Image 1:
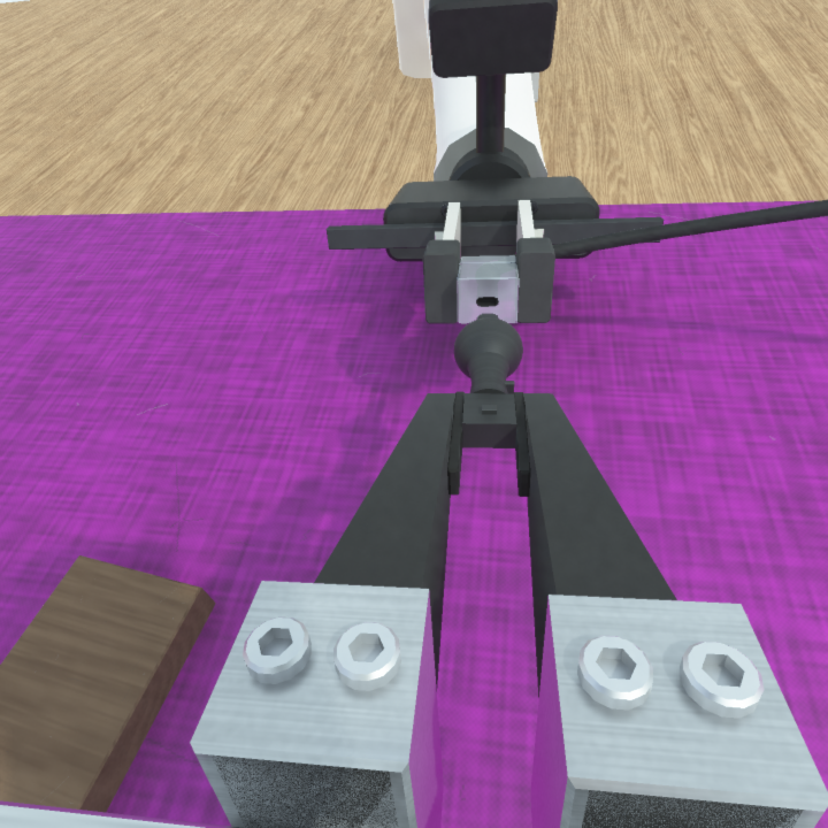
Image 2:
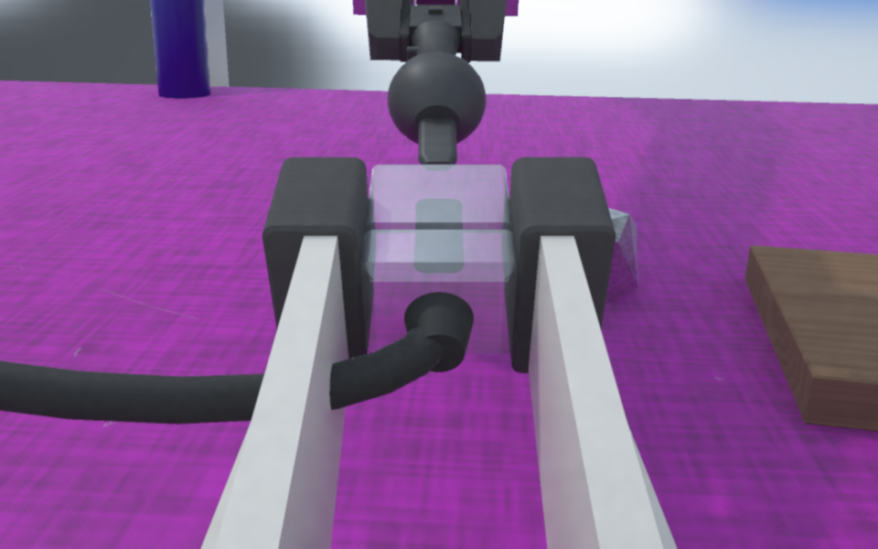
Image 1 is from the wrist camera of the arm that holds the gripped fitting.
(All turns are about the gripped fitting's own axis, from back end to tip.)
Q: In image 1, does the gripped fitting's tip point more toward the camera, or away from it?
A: Away
